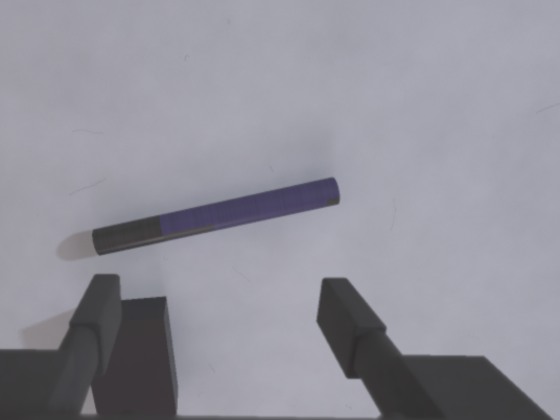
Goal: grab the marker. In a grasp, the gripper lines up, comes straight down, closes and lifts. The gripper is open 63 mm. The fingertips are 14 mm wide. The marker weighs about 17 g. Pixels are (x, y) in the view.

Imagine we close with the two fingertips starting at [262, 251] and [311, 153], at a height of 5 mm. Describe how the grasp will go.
It's held firmly, and lifts cleanly.
